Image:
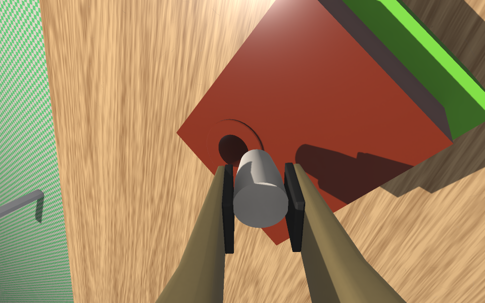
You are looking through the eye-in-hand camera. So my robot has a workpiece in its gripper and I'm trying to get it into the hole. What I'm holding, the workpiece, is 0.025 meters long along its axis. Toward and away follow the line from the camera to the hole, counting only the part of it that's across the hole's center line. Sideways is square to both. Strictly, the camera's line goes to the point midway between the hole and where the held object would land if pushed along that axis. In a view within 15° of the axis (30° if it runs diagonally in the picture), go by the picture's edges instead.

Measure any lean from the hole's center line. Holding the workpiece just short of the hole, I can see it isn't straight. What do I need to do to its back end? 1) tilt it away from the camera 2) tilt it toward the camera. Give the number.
1

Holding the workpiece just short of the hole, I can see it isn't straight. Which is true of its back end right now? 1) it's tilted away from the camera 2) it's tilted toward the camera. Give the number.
2

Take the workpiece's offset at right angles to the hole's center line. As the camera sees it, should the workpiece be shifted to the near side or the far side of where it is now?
the far side

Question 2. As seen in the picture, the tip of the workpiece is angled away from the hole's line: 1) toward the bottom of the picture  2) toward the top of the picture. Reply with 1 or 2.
2

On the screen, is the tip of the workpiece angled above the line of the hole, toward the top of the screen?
Yes
